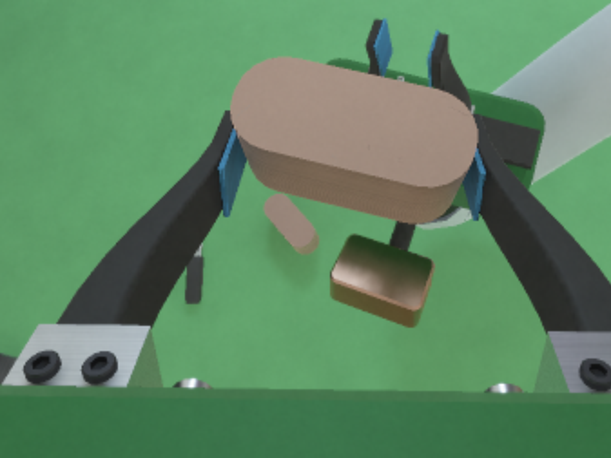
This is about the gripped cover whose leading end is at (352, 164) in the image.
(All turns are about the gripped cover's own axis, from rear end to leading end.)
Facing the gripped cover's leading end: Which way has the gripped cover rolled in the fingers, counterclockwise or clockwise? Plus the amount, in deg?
Counterclockwise, 13°
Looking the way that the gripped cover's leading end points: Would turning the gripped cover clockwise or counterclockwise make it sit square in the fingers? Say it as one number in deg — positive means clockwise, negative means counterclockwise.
-13
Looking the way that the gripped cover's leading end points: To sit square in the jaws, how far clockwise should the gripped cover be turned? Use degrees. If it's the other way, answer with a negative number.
-13
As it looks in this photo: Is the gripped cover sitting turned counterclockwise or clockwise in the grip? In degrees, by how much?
Clockwise, 13°
